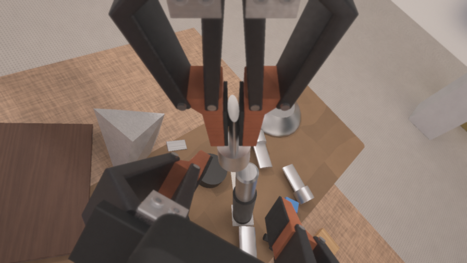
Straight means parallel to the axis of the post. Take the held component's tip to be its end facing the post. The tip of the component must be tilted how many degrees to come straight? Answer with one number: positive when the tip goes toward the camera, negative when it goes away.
-6°
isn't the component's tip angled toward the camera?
yes
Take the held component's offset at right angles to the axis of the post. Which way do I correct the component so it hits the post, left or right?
right
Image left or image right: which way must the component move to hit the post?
Image right
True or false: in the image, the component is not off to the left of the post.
False
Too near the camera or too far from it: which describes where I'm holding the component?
Too far from it.
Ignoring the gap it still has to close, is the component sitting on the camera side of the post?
No
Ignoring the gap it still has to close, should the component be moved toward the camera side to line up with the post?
Yes
